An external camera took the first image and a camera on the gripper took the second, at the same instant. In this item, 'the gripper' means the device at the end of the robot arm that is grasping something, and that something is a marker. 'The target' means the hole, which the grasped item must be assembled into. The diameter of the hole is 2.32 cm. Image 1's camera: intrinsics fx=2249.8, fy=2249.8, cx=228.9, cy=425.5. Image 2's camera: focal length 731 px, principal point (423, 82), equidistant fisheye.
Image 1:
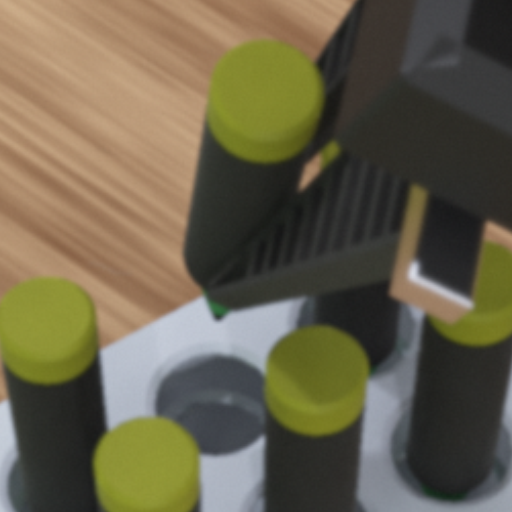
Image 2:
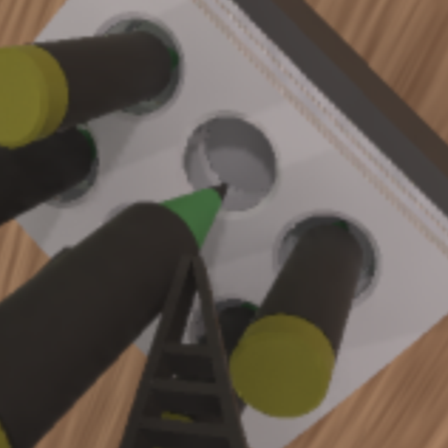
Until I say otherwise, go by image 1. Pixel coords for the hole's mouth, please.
(214, 400)

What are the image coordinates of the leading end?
(217, 317)

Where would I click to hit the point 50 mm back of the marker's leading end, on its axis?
(243, 200)

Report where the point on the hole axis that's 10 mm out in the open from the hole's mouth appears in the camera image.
(214, 373)

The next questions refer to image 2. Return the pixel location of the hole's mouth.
(227, 165)

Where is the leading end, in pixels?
(224, 187)

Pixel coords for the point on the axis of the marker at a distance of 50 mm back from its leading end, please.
(88, 306)

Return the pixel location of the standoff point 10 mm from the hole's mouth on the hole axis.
(215, 175)

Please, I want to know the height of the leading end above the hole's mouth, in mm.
20.8 mm

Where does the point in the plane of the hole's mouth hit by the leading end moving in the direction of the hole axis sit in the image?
(249, 164)

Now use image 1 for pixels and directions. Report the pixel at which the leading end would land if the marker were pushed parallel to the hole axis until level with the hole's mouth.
(218, 376)

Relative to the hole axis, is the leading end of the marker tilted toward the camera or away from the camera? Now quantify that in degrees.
Away, 11°

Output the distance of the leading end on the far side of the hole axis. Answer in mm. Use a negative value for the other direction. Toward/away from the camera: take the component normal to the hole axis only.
5.3

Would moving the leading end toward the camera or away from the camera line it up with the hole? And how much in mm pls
Toward, 5.3 mm

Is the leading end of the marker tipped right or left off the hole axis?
Left
